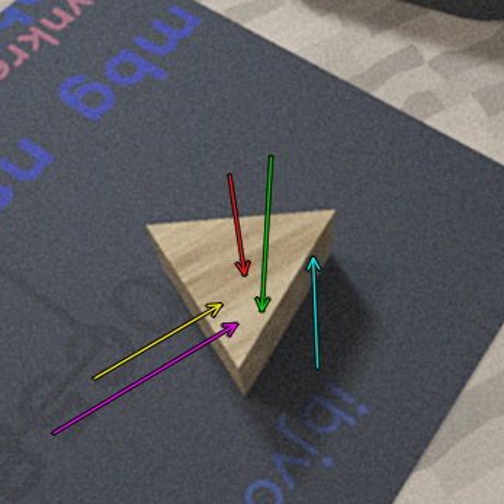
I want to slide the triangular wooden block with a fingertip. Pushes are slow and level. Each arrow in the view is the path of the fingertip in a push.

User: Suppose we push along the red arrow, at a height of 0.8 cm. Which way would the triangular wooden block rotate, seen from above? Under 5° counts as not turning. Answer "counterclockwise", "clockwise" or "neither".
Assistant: neither
